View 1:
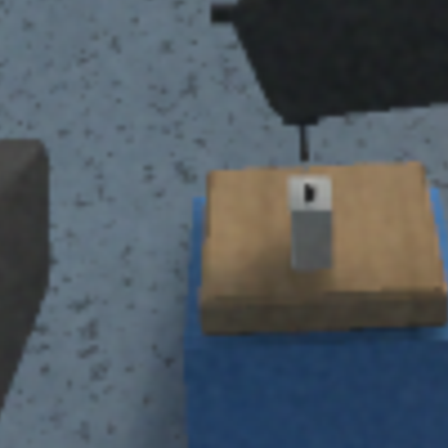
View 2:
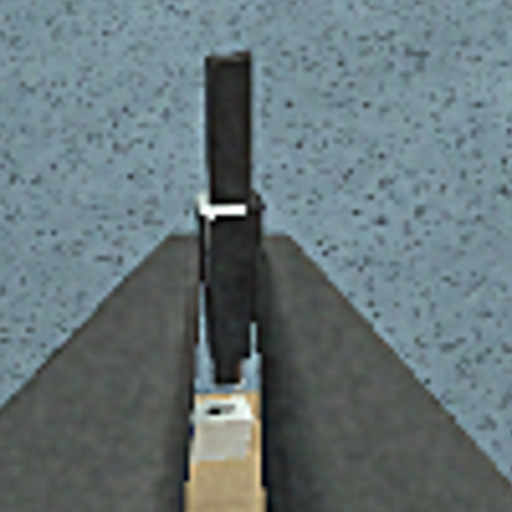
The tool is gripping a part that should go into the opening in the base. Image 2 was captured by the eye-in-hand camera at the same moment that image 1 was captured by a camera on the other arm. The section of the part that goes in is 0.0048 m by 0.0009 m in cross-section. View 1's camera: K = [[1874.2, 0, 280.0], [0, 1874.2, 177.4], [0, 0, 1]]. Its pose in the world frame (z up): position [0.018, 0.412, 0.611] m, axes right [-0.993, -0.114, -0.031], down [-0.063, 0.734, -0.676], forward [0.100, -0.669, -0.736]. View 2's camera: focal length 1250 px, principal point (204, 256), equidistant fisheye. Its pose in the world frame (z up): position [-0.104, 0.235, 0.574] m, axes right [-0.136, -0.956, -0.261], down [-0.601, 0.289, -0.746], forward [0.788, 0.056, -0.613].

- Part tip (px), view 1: (305, 163)
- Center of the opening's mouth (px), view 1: (310, 193)
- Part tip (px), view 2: (228, 390)
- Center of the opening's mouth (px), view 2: (219, 410)
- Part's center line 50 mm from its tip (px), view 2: (229, 108)
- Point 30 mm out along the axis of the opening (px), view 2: (243, 255)
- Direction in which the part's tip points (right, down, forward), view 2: [0.01, 0.84, 0.55]
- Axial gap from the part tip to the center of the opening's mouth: 3.7 mm
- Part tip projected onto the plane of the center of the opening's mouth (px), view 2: (225, 407)
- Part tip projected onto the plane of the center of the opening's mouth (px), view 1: (306, 189)
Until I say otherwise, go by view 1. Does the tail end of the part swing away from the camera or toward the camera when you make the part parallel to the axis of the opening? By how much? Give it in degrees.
Hard to tell from this view: somewhere between 3.0° toward and 29.0° away. I'd look again from closer, or from another side.
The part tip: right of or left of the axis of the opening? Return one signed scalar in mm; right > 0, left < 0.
-0.4
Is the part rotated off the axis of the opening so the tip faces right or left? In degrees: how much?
Unclear from this view: probably between 18.0° left and 10.0° right. I'd look again from closer, or from another side.
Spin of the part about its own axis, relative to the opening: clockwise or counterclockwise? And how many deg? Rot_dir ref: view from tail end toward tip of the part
Can't tell exactly from this view: probably between 9.0° clockwise and 32.0° counterclockwise. I'd look again from closer, or from another side.
